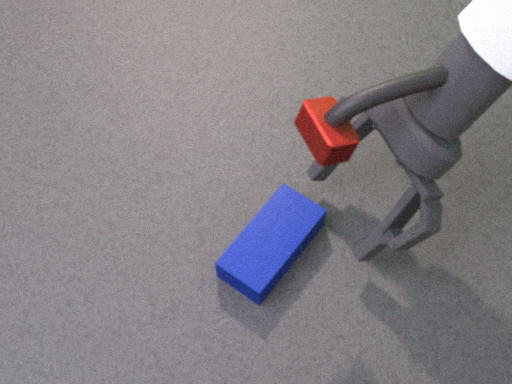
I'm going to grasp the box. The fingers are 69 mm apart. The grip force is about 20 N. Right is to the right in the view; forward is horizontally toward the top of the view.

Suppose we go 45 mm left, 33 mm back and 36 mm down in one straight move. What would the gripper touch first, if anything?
The box
